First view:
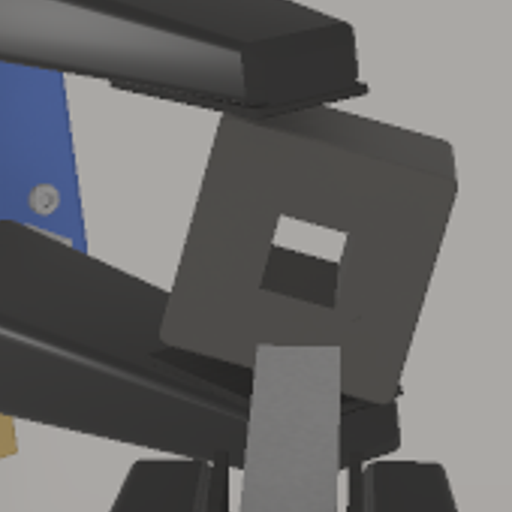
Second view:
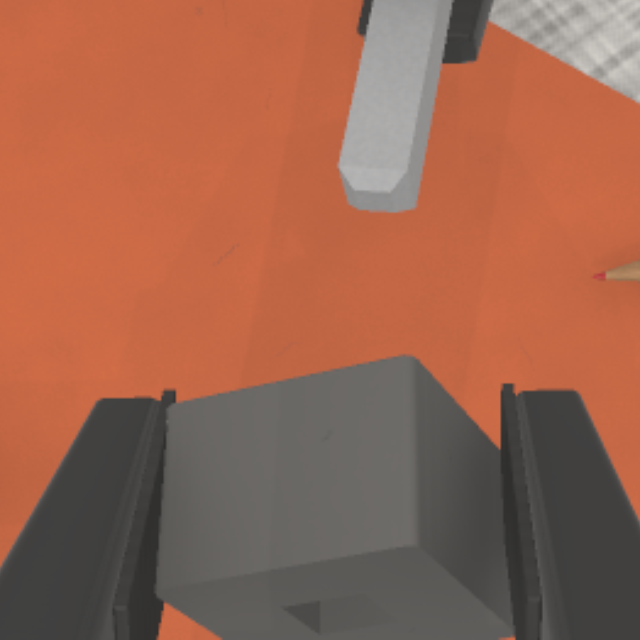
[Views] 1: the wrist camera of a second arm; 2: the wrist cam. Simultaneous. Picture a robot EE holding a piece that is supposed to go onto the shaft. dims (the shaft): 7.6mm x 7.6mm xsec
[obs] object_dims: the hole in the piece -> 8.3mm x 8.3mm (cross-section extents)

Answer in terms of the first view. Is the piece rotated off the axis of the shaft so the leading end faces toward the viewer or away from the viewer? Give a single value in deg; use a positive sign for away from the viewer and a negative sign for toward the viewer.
-10

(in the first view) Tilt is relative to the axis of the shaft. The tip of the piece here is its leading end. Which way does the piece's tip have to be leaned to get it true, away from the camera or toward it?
Away

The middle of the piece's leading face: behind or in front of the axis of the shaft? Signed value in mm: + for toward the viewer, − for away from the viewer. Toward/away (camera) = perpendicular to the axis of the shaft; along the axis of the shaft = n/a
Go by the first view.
-1.3

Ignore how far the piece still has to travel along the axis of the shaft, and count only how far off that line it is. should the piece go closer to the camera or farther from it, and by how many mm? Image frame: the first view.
closer to the camera, 1.3 mm

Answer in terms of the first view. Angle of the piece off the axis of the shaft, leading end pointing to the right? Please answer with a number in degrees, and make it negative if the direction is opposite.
-1

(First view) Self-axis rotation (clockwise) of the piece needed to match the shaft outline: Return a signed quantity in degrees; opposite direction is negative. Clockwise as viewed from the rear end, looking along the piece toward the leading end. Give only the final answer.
16

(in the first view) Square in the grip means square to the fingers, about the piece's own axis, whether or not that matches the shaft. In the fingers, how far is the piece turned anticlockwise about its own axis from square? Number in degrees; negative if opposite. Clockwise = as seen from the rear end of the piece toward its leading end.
23
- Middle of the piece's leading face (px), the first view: (307, 262)
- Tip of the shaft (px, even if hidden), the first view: (299, 373)
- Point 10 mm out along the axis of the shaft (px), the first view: (302, 324)
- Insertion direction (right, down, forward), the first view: [0.00, 0.34, -0.94]
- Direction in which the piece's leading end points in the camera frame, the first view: [-0.01, 0.18, -0.98]
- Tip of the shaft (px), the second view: (374, 201)
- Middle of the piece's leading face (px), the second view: (342, 432)
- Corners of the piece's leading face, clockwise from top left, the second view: (162, 403), (413, 351), (510, 458), (281, 501)
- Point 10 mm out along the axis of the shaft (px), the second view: (358, 281)
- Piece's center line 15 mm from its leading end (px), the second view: (341, 579)
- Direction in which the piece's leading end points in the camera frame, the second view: [-0.03, -0.80, 0.60]
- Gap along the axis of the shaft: 27.0 mm
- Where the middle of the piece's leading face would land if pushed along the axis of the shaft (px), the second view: (386, 202)
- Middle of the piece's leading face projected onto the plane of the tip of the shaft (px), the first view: (299, 385)

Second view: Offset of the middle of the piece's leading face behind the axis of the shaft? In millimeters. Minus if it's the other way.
-0.3
